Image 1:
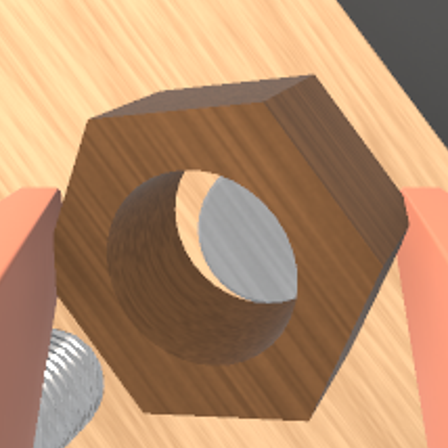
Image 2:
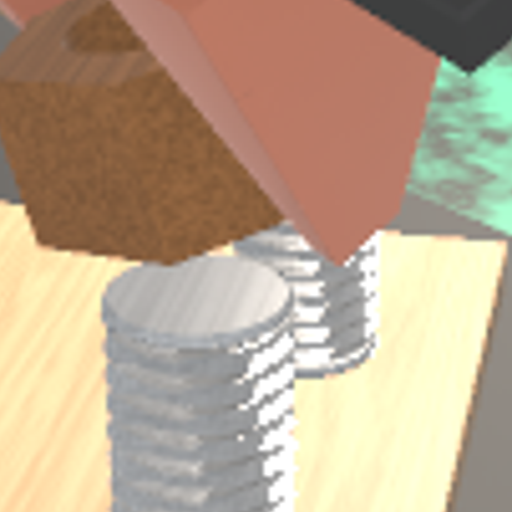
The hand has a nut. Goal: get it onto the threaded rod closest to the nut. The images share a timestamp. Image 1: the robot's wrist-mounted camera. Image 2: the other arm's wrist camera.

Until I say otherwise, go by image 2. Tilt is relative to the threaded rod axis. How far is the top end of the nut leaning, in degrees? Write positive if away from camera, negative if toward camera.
+2°
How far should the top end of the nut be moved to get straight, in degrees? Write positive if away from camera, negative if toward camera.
-2°
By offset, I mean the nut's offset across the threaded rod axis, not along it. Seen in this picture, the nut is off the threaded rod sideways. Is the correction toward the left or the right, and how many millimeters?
Toward the left, 3 mm
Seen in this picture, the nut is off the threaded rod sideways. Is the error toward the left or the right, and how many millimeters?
Toward the right, 3 mm
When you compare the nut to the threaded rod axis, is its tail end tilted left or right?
left
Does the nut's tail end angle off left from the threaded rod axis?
yes
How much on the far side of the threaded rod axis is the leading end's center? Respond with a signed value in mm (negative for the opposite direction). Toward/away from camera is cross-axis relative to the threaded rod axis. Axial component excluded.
+2
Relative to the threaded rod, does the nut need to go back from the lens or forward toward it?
Forward toward the lens, 2 mm.
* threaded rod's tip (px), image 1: (270, 231)
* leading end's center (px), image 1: (256, 220)
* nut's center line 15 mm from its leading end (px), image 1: (215, 255)
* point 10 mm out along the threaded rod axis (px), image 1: (260, 241)
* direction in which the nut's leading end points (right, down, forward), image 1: [0.37, -0.28, 0.89]
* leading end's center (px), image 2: (216, 181)
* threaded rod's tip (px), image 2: (197, 292)
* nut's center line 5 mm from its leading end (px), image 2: (205, 140)
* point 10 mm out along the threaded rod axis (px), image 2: (195, 213)
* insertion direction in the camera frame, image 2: [0.02, 0.81, 0.58]
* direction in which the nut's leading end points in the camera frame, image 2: [0.27, 0.80, 0.53]
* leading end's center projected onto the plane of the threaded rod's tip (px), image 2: (218, 283)
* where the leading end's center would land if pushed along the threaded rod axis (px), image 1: (269, 209)
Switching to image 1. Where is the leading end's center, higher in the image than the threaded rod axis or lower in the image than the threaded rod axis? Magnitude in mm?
3 mm higher
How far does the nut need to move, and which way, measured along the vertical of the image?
3 mm toward the bottom
